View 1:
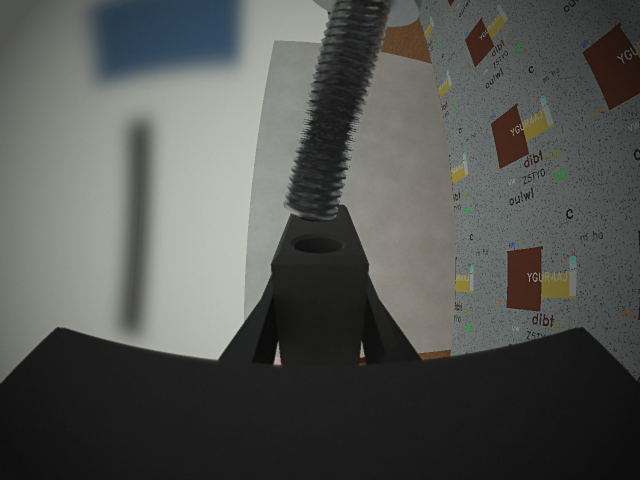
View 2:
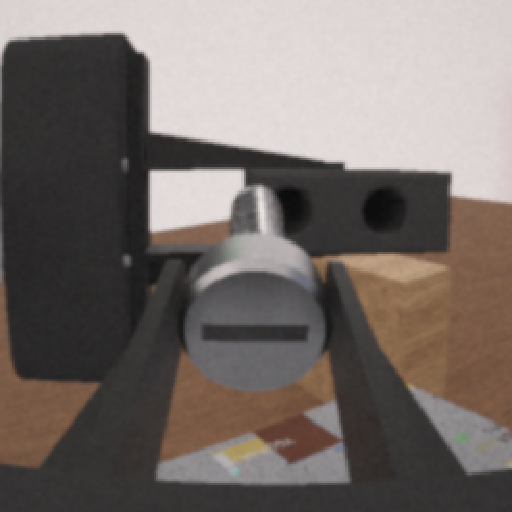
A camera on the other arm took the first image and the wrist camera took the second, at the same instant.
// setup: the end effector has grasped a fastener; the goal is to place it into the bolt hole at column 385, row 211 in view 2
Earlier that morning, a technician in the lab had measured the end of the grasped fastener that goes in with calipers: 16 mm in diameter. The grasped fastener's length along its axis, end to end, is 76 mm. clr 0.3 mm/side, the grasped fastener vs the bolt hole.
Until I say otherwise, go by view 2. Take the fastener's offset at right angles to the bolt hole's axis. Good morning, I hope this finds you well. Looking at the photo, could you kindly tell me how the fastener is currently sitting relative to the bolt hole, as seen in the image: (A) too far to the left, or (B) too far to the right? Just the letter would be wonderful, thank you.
A

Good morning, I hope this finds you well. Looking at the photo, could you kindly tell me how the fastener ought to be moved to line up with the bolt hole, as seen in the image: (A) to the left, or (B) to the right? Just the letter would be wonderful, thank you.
B

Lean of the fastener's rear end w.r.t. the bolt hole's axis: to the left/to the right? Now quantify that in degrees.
Left, 3 degrees

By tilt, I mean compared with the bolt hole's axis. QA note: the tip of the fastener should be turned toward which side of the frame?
Left

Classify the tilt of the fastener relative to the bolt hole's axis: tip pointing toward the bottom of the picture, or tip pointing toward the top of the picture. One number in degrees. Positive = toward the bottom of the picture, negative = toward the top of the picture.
-14

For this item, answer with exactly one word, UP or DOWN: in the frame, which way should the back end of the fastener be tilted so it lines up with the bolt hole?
UP

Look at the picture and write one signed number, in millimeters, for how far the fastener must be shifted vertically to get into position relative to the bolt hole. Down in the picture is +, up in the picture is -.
+2.4 mm

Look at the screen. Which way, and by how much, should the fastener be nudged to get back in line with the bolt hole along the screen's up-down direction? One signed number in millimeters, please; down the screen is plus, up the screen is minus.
+2.4 mm
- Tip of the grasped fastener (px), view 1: [309, 210]
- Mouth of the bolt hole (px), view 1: [318, 215]
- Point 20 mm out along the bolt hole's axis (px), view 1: [318, 172]
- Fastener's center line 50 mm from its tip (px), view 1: [353, 37]
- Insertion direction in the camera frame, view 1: [0.00, 0.94, 0.35]
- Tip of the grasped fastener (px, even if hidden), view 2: [256, 208]
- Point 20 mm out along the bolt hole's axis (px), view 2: [403, 217]
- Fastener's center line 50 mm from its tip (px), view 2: [255, 276]
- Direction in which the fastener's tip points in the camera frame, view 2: [0.02, -0.32, 0.95]
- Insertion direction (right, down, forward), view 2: [-0.04, -0.09, 1.00]
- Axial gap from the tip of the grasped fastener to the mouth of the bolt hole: 14.3 mm
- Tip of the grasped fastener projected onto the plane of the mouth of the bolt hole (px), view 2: [253, 205]
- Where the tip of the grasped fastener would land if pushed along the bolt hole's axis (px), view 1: [309, 257]

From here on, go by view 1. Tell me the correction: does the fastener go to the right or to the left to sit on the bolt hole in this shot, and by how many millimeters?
To the right, 3.3 millimeters
